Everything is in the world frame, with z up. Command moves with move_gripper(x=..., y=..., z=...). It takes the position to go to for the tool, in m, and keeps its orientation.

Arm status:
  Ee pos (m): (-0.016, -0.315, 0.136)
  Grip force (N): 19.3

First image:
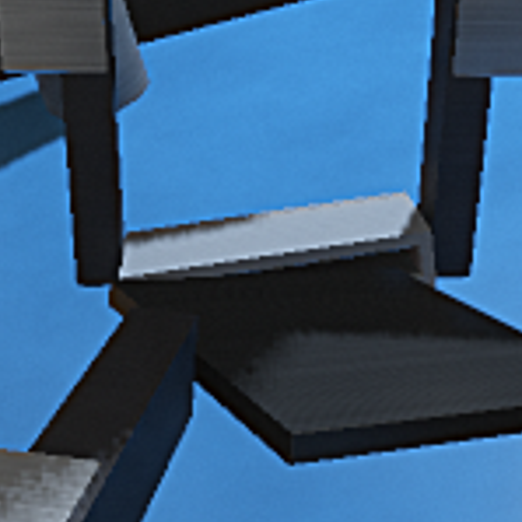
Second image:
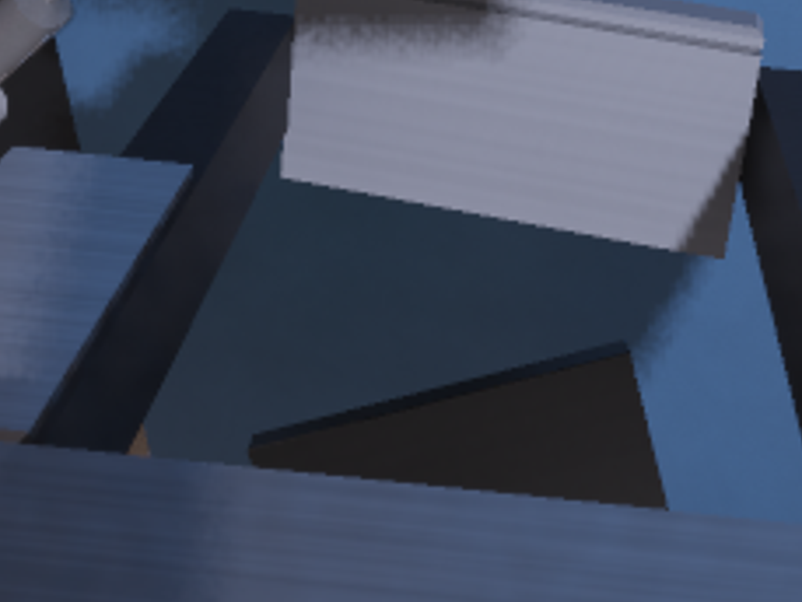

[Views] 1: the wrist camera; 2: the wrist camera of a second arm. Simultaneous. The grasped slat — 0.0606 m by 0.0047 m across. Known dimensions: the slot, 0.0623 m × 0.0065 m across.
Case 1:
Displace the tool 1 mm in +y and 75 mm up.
move_gripper(x=-0.016, y=-0.314, z=0.211)
